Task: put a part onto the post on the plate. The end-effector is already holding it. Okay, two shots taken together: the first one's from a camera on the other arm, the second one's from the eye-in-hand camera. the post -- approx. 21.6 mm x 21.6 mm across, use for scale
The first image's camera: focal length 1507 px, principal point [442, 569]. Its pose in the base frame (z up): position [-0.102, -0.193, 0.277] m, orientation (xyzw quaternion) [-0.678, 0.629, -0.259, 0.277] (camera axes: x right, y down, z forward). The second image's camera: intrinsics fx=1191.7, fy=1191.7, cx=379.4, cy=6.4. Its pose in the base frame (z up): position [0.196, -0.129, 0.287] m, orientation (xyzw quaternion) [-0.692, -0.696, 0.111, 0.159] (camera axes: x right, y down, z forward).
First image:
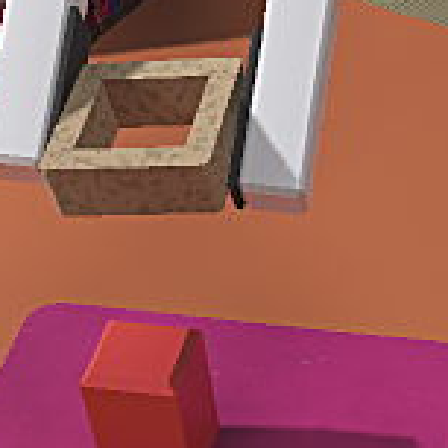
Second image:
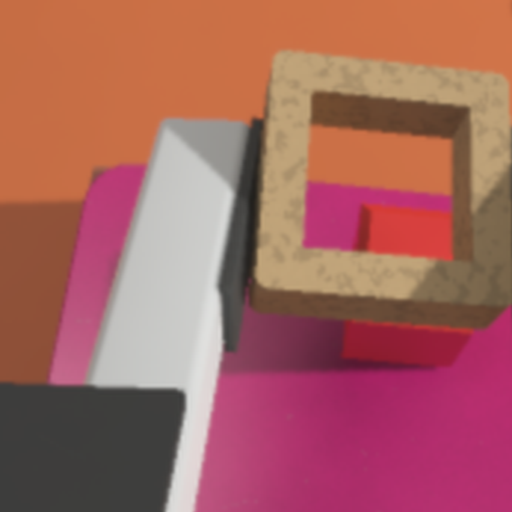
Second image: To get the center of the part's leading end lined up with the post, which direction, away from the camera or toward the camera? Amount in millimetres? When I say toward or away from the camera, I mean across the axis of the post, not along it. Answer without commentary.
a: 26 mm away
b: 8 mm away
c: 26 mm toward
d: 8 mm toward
b
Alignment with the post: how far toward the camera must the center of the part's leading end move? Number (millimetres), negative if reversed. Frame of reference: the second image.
-8
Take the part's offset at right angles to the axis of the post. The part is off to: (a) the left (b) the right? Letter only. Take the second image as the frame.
a
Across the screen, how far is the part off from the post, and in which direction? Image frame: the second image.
9 mm to the left
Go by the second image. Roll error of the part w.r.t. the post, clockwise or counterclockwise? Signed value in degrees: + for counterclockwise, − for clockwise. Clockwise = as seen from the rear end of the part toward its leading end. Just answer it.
2.7
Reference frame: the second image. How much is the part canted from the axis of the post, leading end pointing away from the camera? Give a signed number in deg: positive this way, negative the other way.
-4.2
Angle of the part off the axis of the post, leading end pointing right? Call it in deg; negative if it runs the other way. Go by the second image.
-5.2
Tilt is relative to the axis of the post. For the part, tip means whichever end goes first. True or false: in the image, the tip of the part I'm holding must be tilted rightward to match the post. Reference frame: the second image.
True
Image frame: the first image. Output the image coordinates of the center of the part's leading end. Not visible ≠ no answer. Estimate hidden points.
[158, 161]
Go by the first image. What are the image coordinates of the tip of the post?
[140, 350]
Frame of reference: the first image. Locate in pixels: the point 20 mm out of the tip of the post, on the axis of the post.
[123, 280]
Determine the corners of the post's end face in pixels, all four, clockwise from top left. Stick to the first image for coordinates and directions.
[113, 320], [189, 328], [167, 382], [89, 373]
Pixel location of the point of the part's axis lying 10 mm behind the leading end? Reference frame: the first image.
[144, 118]
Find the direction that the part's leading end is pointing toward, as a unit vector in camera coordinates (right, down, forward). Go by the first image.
[0.12, 0.60, 0.79]
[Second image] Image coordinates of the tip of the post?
[417, 263]
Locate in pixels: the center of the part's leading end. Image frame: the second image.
[374, 204]
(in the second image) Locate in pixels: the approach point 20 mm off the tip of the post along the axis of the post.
[429, 230]
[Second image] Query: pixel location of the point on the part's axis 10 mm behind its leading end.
[388, 177]
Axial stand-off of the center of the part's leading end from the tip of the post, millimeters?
47 mm
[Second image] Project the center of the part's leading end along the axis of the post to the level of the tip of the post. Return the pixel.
[355, 288]
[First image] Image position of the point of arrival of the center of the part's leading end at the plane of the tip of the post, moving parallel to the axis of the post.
[192, 338]
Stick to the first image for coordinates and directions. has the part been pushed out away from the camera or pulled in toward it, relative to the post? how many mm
pushed out away from the camera, 1 mm
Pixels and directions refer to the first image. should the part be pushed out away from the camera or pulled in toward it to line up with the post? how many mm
pulled in toward the camera, 1 mm
